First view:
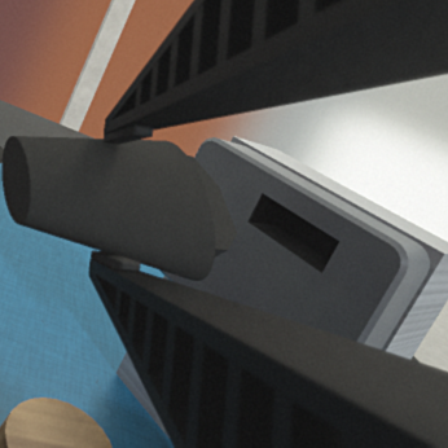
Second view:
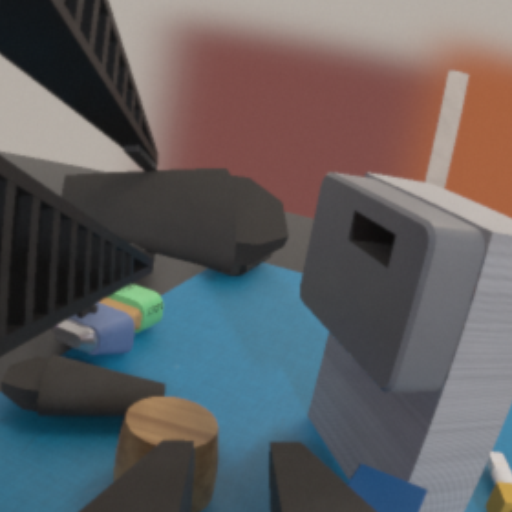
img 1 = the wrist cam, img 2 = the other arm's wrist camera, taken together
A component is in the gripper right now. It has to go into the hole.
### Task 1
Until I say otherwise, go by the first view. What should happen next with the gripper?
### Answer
Tilt the component's rear end 3° nearer to the camera, pivoting on its tip. Roll it 33° anticlockwise, as seen from its rear end. Move the component 2.7 mm toward the bottom of the picture and 7.2 mm nearer to the camera. Then guide it straight in.
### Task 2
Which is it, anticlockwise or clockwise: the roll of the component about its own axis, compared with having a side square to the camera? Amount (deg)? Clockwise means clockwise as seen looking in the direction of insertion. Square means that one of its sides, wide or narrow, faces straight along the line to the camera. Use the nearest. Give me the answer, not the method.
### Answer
Anticlockwise, 35°
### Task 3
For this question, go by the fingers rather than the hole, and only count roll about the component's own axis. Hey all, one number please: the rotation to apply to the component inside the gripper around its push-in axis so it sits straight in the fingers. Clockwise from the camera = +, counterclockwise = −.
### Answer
31°
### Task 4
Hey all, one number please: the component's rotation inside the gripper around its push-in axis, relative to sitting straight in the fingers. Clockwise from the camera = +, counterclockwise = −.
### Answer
-31°
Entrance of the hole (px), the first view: (290, 230)
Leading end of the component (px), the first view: (221, 213)
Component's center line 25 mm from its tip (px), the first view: (165, 204)
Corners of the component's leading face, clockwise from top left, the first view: (206, 195), (219, 187), (237, 233), (223, 241)
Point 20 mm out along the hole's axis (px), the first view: (258, 227)
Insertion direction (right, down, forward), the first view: [0.71, 0.17, 0.68]
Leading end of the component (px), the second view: (283, 224)
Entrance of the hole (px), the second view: (370, 237)
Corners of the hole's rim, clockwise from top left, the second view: (354, 209), (396, 234), (387, 268), (347, 239)
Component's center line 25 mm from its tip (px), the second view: (209, 215)
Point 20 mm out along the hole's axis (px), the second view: (318, 231)
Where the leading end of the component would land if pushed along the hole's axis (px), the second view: (360, 232)
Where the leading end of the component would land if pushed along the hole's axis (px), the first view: (271, 220)
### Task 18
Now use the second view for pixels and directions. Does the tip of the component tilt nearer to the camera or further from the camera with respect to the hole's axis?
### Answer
Nearer
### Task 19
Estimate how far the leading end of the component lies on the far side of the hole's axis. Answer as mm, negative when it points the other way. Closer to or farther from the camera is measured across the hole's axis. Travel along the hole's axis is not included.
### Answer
7.6
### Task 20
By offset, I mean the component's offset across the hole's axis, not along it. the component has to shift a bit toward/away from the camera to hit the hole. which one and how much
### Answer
toward, 7.6 mm
